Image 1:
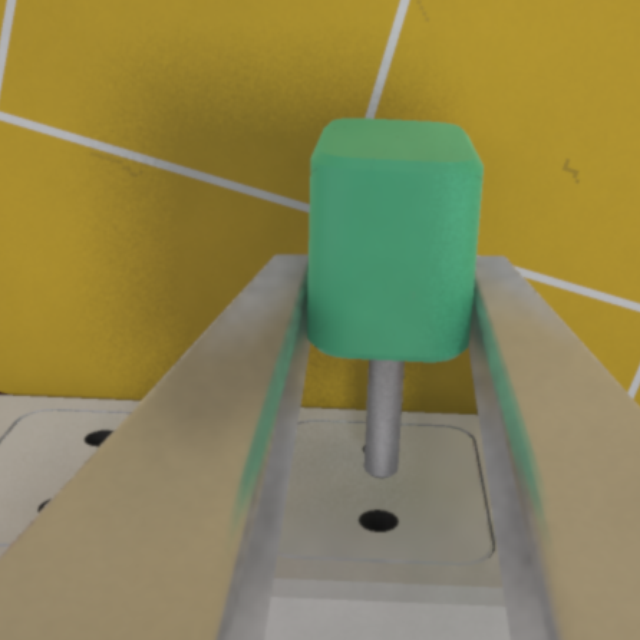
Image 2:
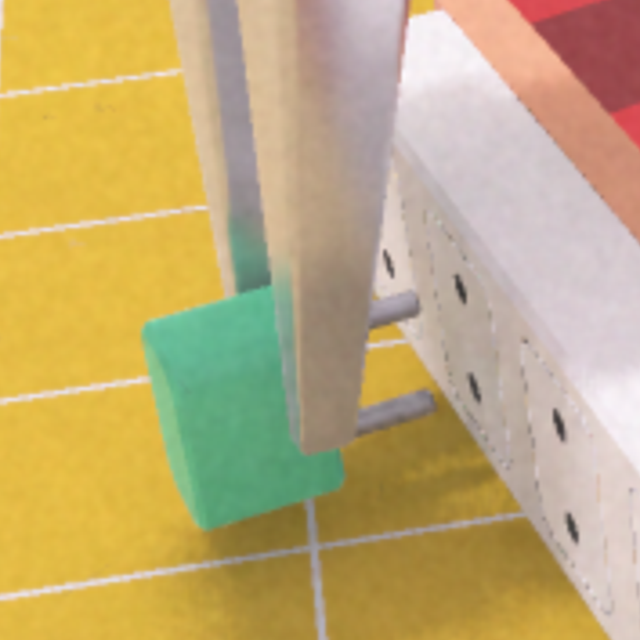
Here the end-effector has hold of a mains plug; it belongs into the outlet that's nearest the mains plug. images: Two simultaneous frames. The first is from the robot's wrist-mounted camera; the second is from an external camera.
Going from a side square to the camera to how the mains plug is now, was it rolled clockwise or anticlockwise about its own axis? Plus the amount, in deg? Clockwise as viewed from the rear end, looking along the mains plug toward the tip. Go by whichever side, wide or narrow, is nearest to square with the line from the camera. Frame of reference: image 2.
clockwise, 35 deg

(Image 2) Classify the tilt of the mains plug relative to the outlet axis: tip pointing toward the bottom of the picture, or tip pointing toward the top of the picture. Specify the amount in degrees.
0 deg

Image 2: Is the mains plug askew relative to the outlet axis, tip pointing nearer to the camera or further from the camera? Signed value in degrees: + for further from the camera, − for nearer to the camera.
0

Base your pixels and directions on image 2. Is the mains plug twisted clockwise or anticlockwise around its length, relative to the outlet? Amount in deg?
0 deg
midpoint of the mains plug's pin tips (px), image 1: (381,436)
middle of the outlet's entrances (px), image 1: (379,482)
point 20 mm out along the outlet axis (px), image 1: (385,351)
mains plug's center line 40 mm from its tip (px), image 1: (396,148)
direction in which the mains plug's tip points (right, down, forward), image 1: [-0.05, 0.95, 0.31]
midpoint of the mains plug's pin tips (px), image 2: (424,351)
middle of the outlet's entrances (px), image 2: (467,338)
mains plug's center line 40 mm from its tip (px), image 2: (178,426)
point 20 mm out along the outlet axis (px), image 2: (347,375)
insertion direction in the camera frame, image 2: [0.89, -0.28, 0.36]
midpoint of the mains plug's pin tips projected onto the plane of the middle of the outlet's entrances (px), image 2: (467,338)
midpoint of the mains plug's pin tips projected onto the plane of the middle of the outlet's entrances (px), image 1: (379,482)
